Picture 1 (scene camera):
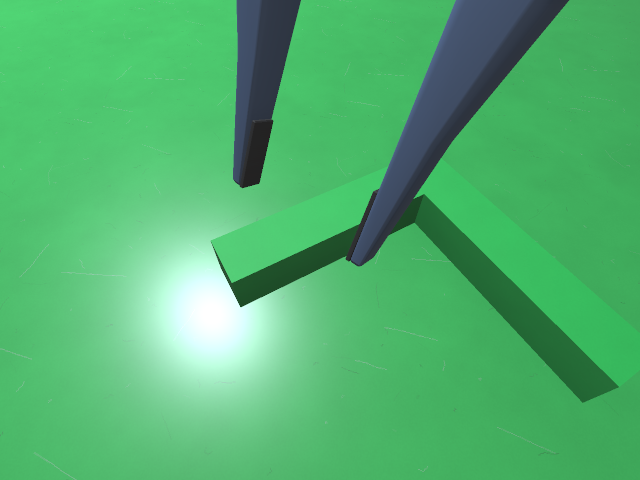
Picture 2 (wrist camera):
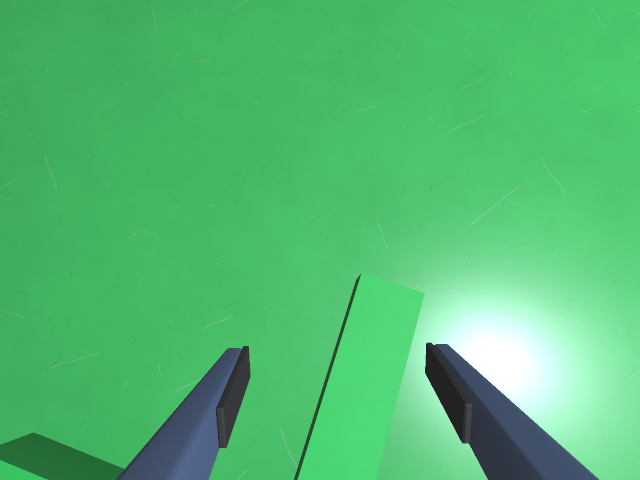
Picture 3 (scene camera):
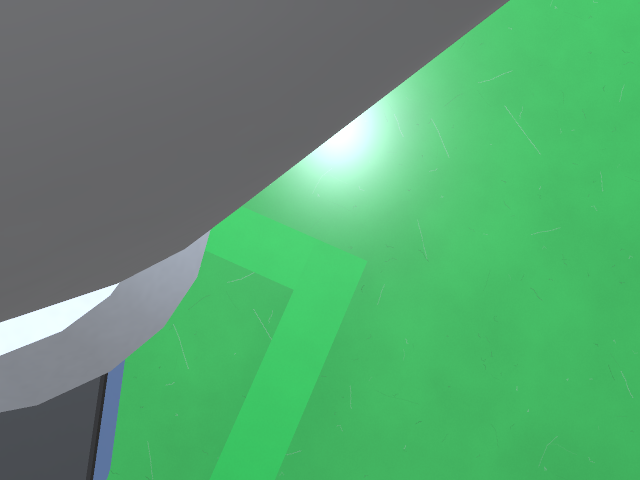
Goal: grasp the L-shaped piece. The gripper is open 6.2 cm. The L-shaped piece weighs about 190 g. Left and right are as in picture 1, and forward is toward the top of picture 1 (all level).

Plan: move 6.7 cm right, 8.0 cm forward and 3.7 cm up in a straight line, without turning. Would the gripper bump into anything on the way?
No.
